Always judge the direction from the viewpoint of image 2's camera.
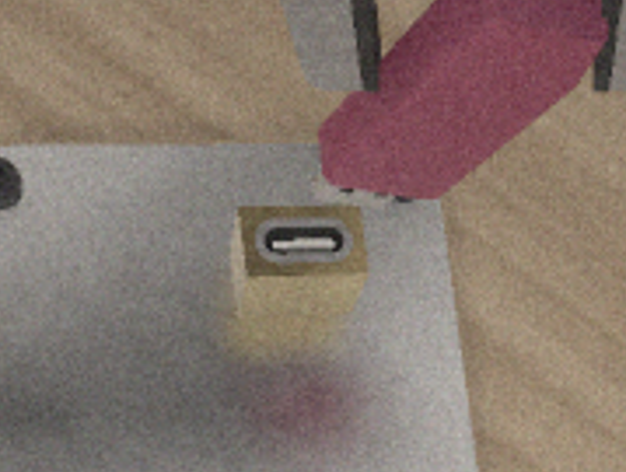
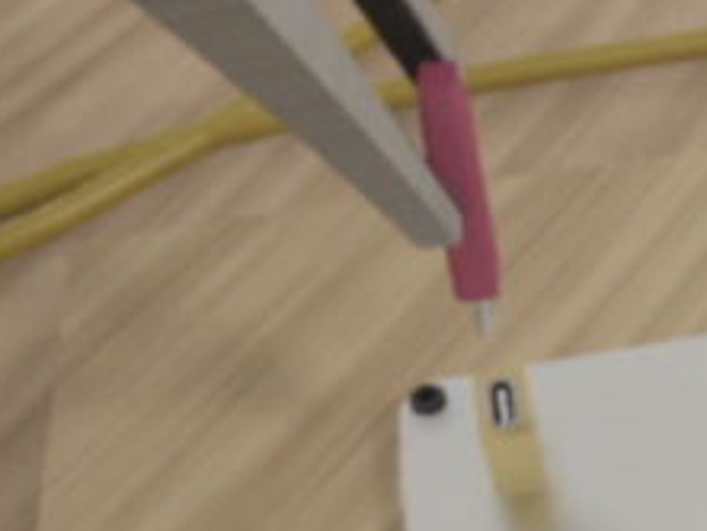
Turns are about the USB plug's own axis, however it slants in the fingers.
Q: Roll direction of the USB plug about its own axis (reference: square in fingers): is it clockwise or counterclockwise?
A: counterclockwise
